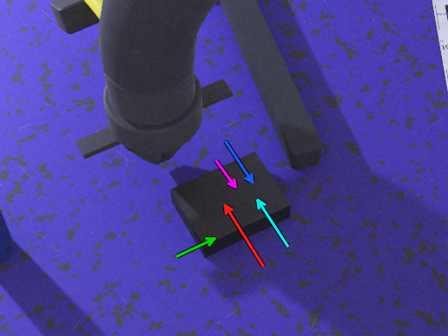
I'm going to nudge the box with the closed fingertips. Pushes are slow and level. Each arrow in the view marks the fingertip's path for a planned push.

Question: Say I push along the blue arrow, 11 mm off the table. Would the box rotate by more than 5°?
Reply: Yes.

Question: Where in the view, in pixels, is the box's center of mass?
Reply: (230, 203)

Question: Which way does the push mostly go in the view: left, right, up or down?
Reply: down

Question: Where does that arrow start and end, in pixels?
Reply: From (225, 141) to (252, 182)
